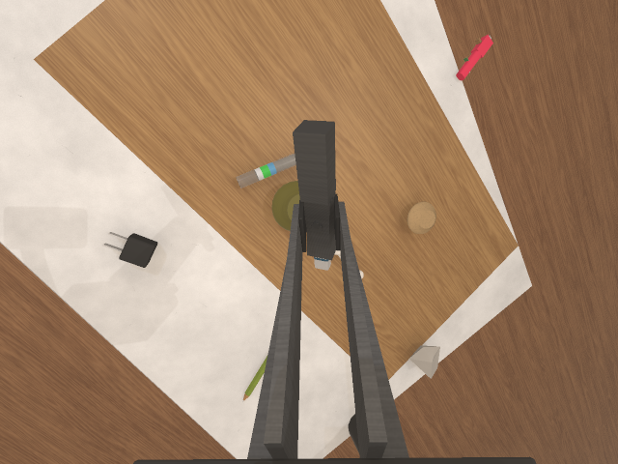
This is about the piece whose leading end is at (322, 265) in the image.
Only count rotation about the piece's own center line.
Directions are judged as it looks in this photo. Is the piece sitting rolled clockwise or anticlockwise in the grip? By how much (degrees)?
18.9° clockwise
